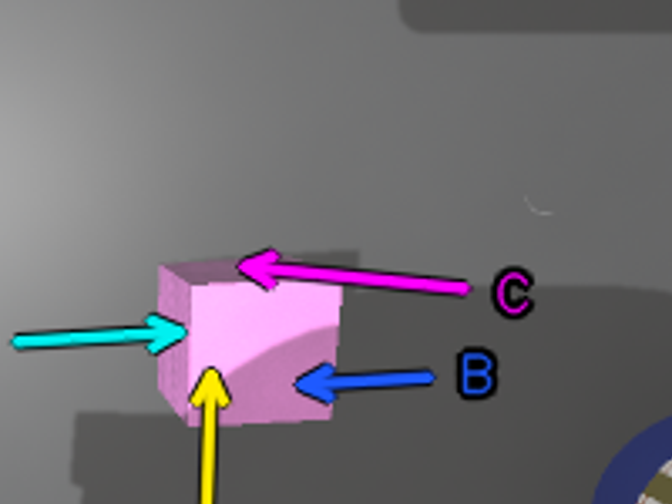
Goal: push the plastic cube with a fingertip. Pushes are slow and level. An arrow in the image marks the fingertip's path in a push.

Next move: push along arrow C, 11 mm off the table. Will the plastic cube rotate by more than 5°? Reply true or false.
true
